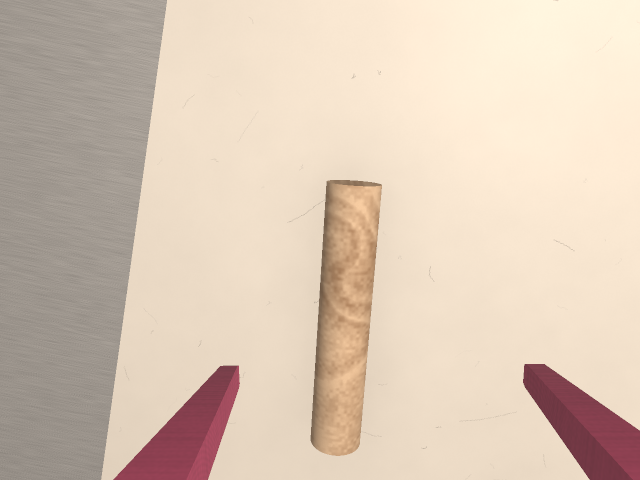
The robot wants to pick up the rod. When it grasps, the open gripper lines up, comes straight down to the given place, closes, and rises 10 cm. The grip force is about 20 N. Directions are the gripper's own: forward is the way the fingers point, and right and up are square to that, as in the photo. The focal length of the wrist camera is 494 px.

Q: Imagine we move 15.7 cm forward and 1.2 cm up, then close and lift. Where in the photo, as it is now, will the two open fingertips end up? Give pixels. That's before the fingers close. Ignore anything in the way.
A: [292, 213] and [413, 212]

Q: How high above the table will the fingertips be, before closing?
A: 2.5 cm

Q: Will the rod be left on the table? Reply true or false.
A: true

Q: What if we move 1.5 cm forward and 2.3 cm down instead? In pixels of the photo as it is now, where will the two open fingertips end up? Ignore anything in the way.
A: [254, 427] and [496, 426]

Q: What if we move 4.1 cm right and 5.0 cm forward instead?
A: [392, 300] and [593, 298]

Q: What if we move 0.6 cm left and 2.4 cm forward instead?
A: [233, 332] and [467, 331]

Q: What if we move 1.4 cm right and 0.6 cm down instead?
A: [300, 397] and [583, 395]

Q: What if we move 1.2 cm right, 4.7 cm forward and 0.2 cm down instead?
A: [303, 311] and [505, 309]
